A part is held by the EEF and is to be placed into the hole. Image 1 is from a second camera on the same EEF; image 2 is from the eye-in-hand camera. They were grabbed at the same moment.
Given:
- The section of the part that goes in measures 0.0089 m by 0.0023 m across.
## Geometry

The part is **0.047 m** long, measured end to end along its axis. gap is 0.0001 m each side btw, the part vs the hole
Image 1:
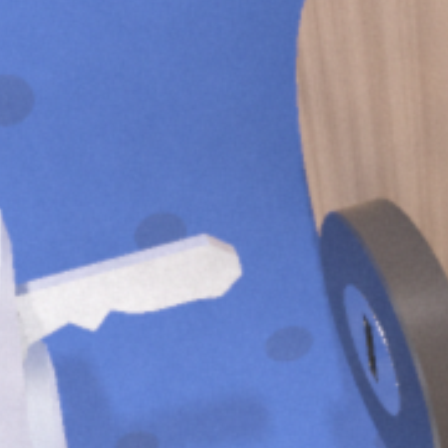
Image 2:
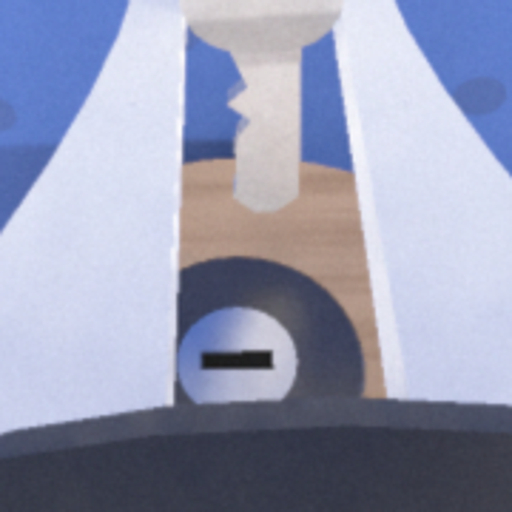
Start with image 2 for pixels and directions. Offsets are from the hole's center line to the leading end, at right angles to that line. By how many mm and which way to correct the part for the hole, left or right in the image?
4.4 mm left
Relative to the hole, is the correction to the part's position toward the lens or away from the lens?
Toward the lens
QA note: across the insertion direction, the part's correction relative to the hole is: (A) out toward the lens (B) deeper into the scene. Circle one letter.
A
